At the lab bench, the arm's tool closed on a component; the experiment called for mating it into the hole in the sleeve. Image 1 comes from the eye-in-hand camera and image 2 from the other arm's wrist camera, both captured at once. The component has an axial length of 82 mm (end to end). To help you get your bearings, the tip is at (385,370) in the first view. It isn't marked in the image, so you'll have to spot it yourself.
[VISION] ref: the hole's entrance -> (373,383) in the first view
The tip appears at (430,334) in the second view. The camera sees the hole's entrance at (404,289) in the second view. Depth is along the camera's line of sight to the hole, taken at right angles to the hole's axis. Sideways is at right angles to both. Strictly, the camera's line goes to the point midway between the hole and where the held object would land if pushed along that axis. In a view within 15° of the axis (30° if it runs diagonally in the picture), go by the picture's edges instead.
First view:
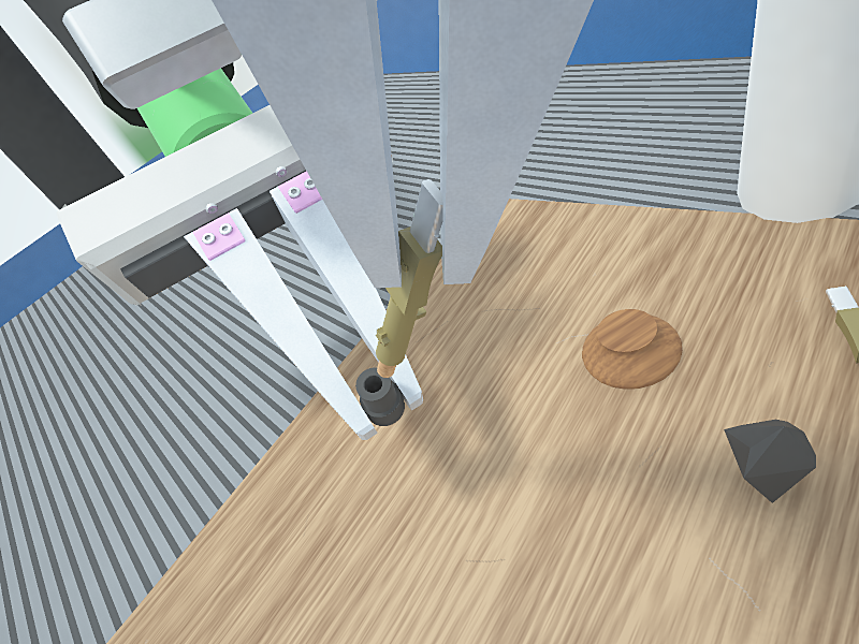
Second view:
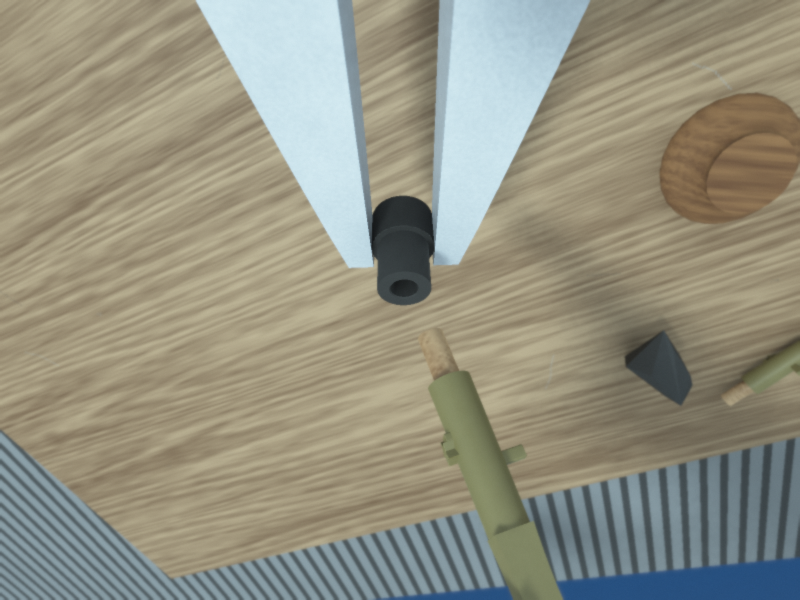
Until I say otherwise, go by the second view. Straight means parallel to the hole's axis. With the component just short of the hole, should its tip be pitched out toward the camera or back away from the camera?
Back away from the camera

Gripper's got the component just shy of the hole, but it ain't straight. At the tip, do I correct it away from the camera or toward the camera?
Away

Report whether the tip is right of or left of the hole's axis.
Right

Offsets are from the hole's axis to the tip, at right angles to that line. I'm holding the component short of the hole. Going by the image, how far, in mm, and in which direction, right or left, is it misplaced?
5 mm, right

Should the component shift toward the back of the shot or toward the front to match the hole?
Toward the front

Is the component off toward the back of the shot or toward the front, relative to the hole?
Toward the back

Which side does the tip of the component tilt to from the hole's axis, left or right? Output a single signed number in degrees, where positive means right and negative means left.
-17

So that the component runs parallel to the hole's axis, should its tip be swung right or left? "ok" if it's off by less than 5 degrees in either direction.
Right

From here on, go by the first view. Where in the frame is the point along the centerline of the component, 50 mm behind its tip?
(410,282)

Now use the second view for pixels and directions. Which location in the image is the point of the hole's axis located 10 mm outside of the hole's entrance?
(405,324)

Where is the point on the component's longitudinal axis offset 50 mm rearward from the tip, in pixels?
(525,570)

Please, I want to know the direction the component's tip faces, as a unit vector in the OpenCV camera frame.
[-0.31, -0.81, 0.49]

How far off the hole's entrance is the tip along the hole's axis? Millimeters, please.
11 mm

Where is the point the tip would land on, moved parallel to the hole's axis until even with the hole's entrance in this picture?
(427,297)

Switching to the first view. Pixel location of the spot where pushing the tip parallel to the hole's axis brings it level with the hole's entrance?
(391,382)

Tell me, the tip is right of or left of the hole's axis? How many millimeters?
Right, 6 mm
